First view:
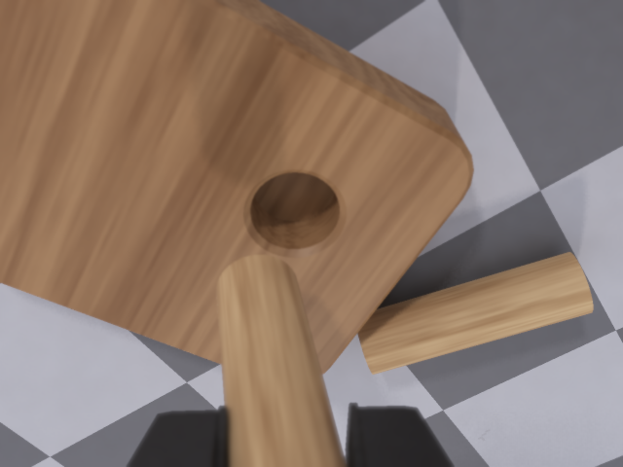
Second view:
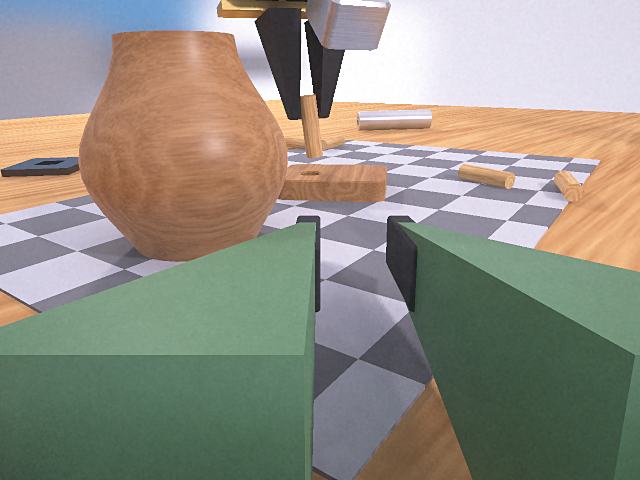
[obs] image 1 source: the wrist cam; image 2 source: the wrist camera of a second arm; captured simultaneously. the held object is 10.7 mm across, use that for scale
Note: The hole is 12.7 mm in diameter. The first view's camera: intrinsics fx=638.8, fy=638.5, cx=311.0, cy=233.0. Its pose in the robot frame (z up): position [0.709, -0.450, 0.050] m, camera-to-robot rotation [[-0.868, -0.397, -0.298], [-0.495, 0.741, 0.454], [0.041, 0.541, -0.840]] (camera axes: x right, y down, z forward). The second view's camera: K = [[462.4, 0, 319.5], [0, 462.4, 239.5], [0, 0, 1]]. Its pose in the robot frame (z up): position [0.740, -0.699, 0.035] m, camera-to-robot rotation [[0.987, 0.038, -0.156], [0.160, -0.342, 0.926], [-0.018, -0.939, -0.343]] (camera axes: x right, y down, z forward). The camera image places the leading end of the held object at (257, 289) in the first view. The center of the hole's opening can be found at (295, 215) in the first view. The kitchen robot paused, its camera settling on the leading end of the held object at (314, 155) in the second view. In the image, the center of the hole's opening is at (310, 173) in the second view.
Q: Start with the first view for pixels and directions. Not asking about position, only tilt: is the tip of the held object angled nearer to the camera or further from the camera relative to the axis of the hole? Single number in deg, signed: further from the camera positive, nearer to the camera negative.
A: 3

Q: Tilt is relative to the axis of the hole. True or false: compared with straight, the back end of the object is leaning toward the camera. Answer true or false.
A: true

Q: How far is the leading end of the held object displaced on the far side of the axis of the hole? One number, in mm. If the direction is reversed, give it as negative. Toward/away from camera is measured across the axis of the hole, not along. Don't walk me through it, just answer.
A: 5.4

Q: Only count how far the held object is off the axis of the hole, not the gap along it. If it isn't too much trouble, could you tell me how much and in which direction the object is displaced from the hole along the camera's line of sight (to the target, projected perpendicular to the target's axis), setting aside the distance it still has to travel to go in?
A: 5.4 mm away from the camera

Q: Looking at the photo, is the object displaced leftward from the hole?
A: Yes

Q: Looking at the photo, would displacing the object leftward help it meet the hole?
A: No

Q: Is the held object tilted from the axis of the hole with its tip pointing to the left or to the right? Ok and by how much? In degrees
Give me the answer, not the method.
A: 7 degrees left

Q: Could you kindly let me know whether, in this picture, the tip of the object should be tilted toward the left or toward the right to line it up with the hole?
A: The tip should be tilted toward the right.

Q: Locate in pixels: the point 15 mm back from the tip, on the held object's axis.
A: (270, 366)

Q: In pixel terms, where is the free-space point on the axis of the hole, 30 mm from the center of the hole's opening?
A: (301, 369)

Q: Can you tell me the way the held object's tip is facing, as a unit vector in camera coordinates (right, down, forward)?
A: [-0.17, -0.50, 0.85]

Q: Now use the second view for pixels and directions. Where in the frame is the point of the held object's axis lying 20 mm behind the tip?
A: (310, 125)

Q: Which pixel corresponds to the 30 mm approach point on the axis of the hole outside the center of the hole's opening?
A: (309, 125)

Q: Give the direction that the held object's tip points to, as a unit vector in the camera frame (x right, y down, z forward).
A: [0.12, 0.90, 0.42]

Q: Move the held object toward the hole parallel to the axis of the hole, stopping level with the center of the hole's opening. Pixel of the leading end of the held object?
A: (315, 171)

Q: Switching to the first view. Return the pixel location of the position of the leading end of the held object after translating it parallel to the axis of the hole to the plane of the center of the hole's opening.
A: (259, 247)

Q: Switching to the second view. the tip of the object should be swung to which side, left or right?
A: left

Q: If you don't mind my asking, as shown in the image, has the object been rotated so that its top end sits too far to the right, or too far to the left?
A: Its top end sits 6° too far to the left.

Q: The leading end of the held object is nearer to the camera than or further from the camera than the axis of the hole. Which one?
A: Further

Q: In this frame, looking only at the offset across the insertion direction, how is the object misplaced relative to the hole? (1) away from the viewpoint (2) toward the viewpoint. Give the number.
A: 1
